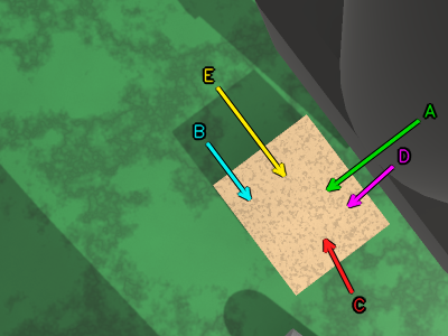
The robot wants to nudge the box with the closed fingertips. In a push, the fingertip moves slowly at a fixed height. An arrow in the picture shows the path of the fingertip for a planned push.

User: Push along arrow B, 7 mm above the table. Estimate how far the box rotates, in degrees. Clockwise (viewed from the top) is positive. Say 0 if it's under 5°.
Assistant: -14
